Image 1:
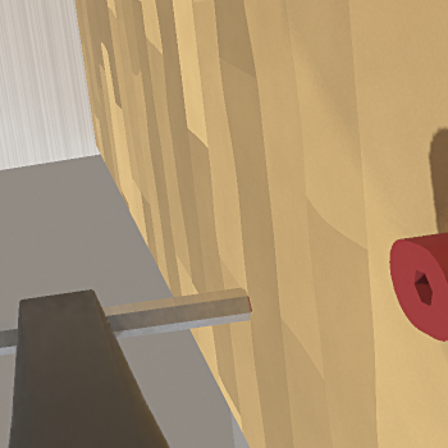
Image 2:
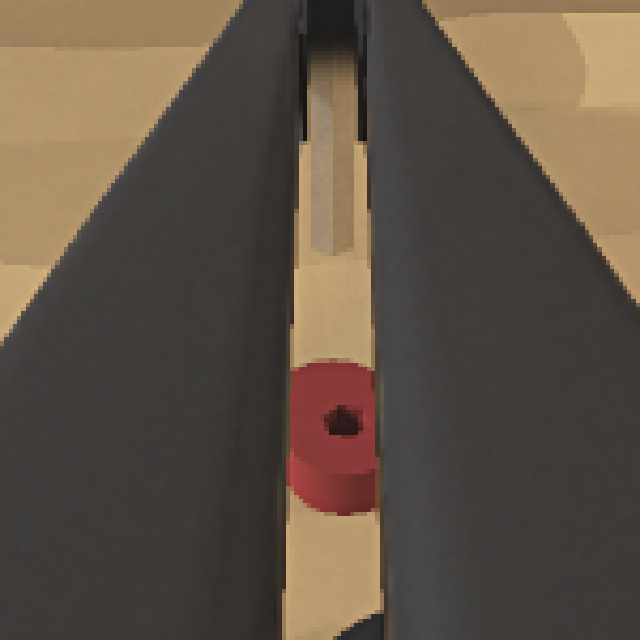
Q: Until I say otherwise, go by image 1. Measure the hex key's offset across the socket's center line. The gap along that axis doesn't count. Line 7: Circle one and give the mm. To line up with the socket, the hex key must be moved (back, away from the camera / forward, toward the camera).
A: Forward, toward the camera, 5.9 mm
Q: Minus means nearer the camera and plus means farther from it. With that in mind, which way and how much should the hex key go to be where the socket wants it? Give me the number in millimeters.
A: -5.9 mm
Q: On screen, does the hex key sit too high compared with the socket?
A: Yes
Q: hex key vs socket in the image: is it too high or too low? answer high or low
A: high
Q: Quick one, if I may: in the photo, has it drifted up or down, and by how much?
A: Up, 1.7 mm
